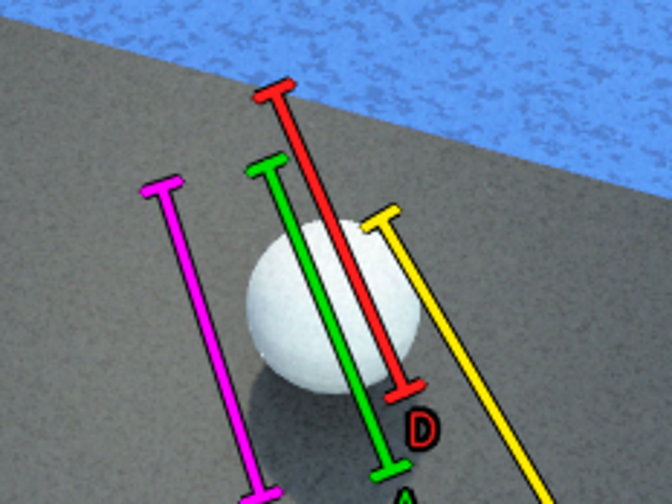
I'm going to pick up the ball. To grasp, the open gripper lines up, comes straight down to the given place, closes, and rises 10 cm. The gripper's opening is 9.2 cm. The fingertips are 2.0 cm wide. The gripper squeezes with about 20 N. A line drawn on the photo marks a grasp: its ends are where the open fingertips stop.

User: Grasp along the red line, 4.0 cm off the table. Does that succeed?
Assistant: No.
